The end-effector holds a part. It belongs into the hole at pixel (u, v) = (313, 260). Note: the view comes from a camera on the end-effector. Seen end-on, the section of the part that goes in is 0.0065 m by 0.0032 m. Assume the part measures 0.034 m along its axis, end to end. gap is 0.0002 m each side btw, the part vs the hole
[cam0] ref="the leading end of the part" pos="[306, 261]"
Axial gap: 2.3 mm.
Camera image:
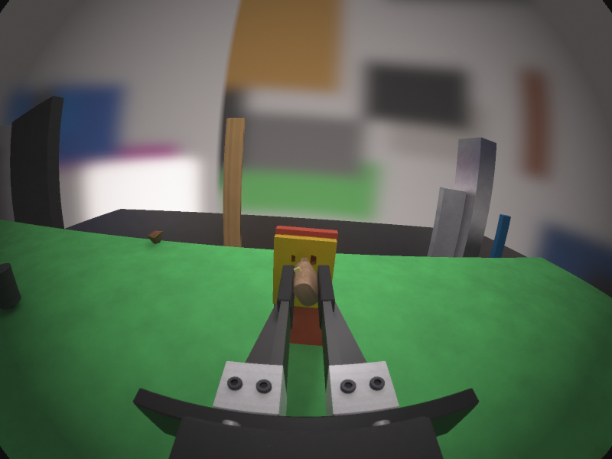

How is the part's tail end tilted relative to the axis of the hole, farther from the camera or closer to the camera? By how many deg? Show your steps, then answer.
Leading end at [306, 261]
30 mm back along its center line: [306, 290]
If it were straight, that would be at [302, 285]
The difference has a component of 4.8 px farther from the camera
At about 1.79 px/mm, that's 4.8 / 1.79 = 2.7 mm
Its tail end leans asin(2.7 / 30) = 5° that way, so its leading end points closer to the camera
Answer: farther, 5°

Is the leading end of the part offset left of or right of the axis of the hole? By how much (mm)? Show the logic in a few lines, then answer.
Leading end at [306, 261], hole at [313, 260]
Gap along the axis ≈ 2.3 mm
Pushed straight in, it lands at [306, 259]
Its miss has a component of 7.2 px left
Scale that way ≈ 1.65 px/mm
Offset = 7.2 / 1.65 = 4.4 mm
Answer: left, 4.4 mm

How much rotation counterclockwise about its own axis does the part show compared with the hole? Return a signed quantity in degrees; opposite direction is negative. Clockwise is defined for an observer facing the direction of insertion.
33
